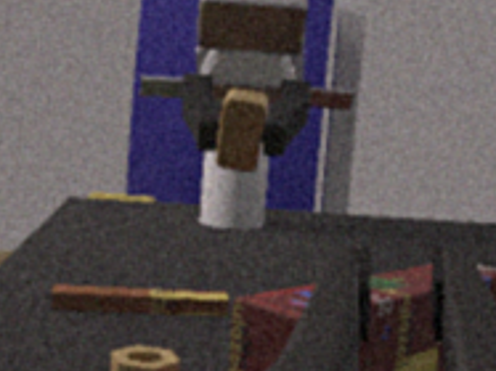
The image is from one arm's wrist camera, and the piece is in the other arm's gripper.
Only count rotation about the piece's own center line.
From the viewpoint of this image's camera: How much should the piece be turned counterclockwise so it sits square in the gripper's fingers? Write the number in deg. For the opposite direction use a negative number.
5

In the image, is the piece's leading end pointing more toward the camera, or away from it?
toward
